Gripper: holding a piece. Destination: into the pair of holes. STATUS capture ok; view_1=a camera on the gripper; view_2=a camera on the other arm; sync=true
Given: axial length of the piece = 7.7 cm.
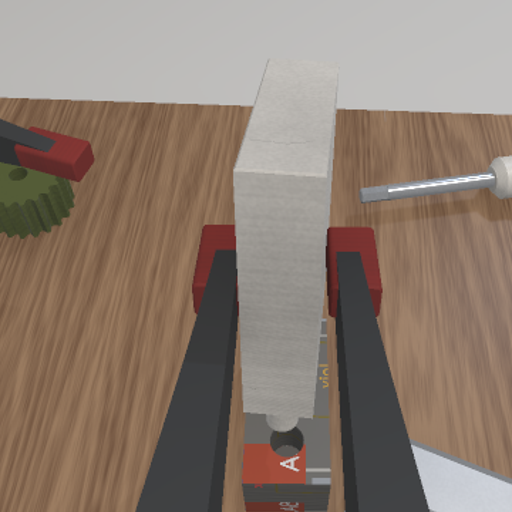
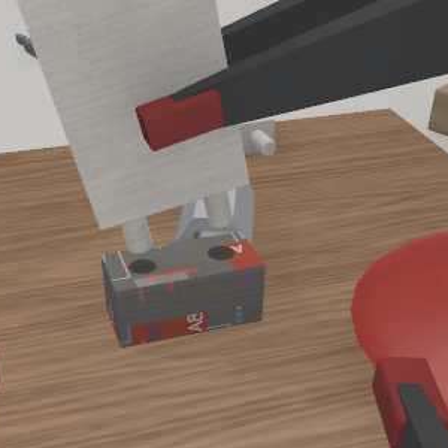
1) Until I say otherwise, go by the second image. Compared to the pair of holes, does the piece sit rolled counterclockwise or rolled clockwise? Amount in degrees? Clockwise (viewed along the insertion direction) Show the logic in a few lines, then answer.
Across its leading end, its midline runs from (130, 251) to (233, 219)
Matched to the pair of holes, that would run from (131, 253) to (231, 216)
So it's rolled about 5° clockwise
Final answer: 5° clockwise
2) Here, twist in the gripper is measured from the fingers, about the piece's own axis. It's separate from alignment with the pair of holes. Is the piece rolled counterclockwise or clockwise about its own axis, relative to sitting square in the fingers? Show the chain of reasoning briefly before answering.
Across its leading end, its midline runs from (130, 251) to (233, 219)
Square in the fingers, that would run from (131, 253) to (231, 216)
So it's rolled about 5° clockwise
Final answer: clockwise
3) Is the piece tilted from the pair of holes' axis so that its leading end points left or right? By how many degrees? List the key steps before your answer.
Leading end at (181, 235)
50 mm back along its center line: (137, 75)
If it were straight, that would be at (177, 66)
The difference has a component of 40.7 px left
At about 3.85 px/mm, that's 40.7 / 3.85 = 10.6 mm
Its back end leans asin(10.6 / 50) = 12° that way, so its leading end points right
Final answer: 12° right
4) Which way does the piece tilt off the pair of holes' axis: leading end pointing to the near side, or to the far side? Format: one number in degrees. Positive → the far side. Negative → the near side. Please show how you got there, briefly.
If it were straight, the piece would be seen about 60° from end-on
It's seen about 58° from end-on
Its back end leans 60 - 58 = 2° to the near side, so its leading end points to the far side
Final answer: 2
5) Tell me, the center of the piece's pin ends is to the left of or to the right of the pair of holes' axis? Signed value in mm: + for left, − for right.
0.0
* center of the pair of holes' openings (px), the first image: (287, 394)
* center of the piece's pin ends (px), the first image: (287, 378)
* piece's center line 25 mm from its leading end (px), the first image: (289, 308)
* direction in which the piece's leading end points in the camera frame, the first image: [-0.02, 0.79, 0.61]
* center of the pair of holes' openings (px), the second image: (182, 259)
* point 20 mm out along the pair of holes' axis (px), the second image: (180, 201)
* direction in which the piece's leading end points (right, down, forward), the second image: [0.22, 0.71, 0.67]
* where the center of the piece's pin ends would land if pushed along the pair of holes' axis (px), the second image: (182, 259)
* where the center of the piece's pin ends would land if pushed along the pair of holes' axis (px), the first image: (287, 394)
